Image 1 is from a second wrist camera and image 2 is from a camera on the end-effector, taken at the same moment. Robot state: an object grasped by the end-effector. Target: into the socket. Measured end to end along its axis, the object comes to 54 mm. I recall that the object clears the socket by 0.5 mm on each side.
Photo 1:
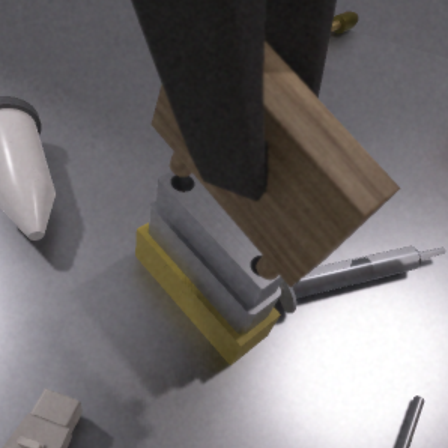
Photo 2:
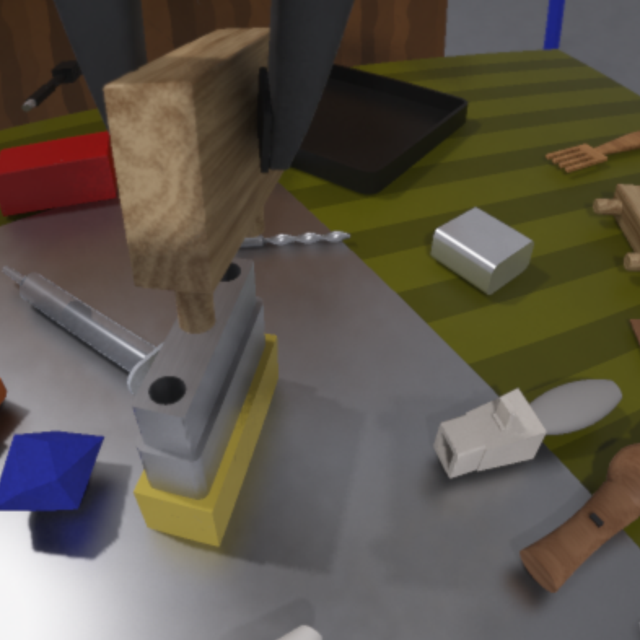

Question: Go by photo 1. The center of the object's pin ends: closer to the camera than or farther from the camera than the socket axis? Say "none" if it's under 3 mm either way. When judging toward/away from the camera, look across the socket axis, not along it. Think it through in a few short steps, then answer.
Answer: Photo 1: leading end at [223, 218], socket at [221, 223]
Photo 2: leading end at [227, 272], socket at [199, 325]
Let g be the gap along the axis, d the offset away from photo 1's camera, and s the offset to the right in photo 1
s ≈ 0.2 mm
In photo 1 it looks 1.7 mm out along the axis: 0.62 g + 0.79 d = 1.7
In photo 2 it looks 11.5 mm out along the axis: 0.73 g - 0.13 d + 0.68 s = 11.5
Solving: g = 14.0 mm, d = -8.8 mm
Final answer: closer
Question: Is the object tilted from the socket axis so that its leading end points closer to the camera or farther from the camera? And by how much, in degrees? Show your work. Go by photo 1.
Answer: If it were straight, the object would be seen about 39° from end-on
It's seen about 36° from end-on
Its tail end leans 39 - 36 = 3° closer to the camera, so its leading end points farther from the camera
Final answer: farther, 3°
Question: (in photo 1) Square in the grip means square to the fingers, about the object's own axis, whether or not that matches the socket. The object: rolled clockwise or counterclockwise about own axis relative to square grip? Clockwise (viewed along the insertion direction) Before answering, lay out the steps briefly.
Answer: Across its leading end, its midline runs from [173, 159] to [274, 278]
Square in the fingers, that would run from [157, 171] to [288, 263]
So it's rolled about 18° clockwise
Final answer: clockwise
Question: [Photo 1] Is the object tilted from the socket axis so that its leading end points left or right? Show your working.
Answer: Leading end at [223, 218]
50 mm back along its center line: [285, 111]
If it were straight, that would be at [259, 93]
The difference has a component of 30.0 px right
At about 4.18 px/mm, that's 30.0 / 4.18 = 7.2 mm
Its tail end leans asin(7.2 / 50) = 8° that way, so its leading end points left
Final answer: left
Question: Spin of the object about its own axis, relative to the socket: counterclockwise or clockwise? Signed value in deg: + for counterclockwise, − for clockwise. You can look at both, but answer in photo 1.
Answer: 2
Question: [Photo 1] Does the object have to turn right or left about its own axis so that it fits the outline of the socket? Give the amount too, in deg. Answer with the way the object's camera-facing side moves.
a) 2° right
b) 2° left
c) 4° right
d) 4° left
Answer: b
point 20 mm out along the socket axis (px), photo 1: [231, 186]
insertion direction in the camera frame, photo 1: [-0.25, 0.54, 0.80]
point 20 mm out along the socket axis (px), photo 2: [189, 263]
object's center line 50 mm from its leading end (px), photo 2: [209, 66]
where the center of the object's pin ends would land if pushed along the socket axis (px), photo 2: [231, 315]
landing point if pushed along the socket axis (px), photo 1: [216, 242]
